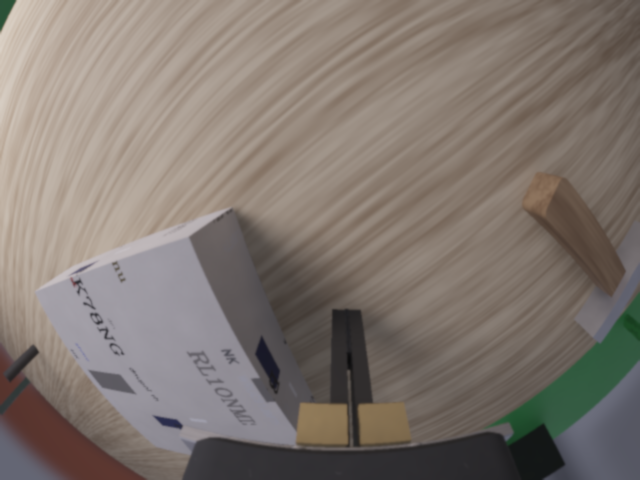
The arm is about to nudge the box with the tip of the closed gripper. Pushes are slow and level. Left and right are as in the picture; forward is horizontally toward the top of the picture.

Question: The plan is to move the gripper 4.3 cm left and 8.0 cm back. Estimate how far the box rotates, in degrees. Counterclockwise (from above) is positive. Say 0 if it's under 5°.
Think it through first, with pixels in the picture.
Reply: The push goes from [345, 317] to [283, 395].
In the picture, it goes mostly down.
The center of mass is at [172, 373]. Projected to the push's height, it's at [181, 359].
The push's line passes right of the center of mass.
Pushing down, right of the center of mass, turns it clockwise.
Answer: -15
